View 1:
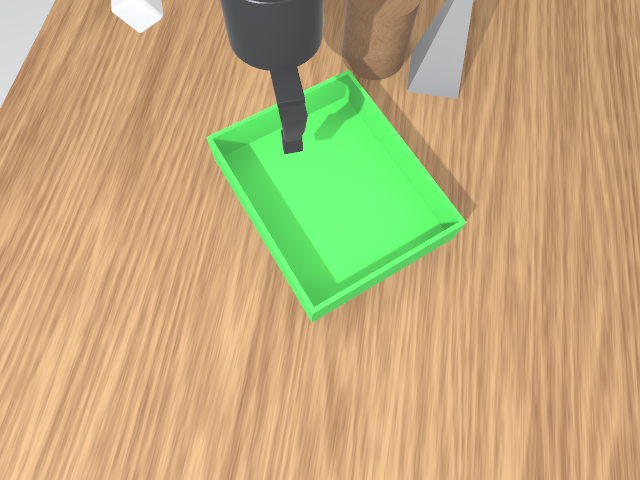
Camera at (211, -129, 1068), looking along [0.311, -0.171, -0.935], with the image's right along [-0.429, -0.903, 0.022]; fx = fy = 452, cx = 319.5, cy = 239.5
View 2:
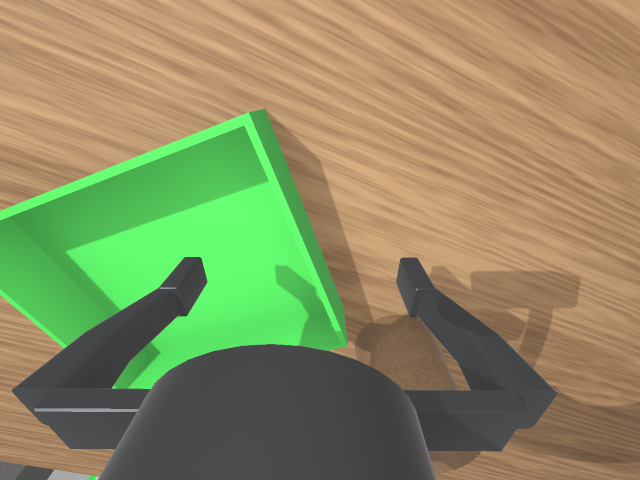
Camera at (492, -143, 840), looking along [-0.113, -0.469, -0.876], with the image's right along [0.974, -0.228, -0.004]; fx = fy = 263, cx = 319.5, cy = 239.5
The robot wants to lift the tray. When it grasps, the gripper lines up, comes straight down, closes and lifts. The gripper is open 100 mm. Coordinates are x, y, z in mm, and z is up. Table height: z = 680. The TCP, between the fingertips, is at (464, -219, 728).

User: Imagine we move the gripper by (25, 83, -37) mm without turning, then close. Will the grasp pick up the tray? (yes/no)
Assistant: no

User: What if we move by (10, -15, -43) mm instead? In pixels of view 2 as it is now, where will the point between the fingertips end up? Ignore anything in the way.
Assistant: (324, 247)

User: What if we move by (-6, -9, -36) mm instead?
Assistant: (299, 251)

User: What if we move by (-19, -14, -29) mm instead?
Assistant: (281, 267)

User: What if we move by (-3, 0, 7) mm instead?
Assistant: (294, 279)
